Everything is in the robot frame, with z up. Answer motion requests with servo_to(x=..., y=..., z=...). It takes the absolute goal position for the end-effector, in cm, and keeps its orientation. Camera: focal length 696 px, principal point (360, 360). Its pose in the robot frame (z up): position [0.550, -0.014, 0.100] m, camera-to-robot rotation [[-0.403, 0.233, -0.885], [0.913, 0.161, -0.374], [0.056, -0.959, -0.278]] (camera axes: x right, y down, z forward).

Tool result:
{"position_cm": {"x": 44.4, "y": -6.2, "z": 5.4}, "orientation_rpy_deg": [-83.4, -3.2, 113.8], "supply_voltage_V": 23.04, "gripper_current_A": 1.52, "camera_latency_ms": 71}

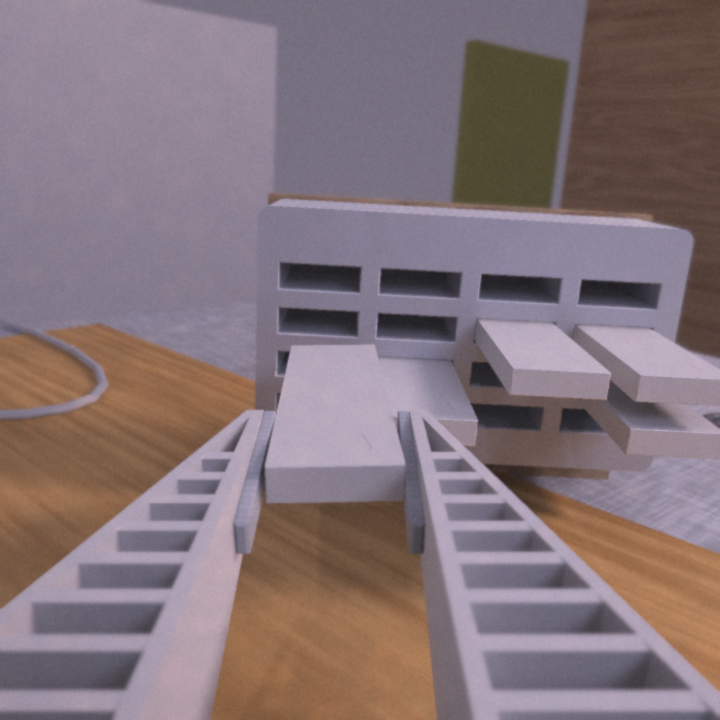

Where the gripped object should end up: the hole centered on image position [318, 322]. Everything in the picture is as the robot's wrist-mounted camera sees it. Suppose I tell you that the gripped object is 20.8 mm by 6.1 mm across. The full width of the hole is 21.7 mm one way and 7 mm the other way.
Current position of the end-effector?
{"x": 44.4, "y": -6.2, "z": 5.4}
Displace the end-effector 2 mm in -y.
servo_to(x=44.4, y=-6.4, z=5.4)
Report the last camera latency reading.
71 ms
